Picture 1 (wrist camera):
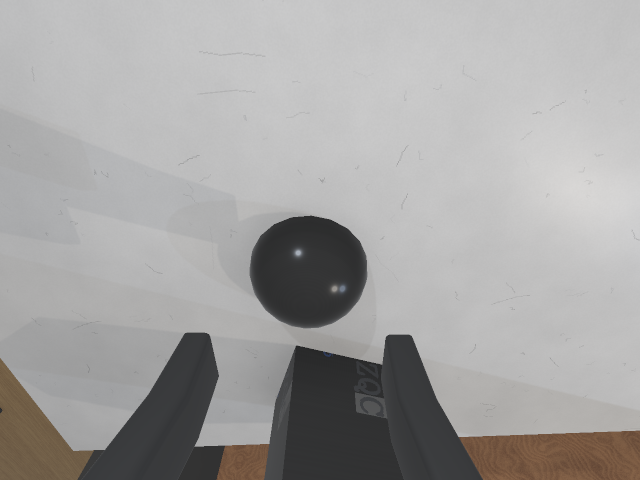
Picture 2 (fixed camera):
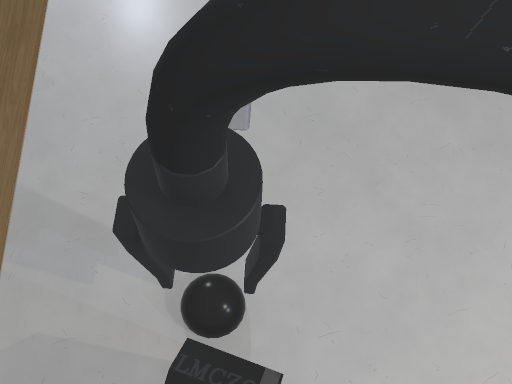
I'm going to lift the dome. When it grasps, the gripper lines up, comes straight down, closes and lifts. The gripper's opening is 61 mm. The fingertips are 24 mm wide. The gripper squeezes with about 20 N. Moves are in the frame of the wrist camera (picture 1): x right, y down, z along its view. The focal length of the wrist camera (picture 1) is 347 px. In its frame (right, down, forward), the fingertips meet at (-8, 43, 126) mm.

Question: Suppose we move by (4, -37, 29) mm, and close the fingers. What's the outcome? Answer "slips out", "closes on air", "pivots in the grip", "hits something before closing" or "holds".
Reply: slips out
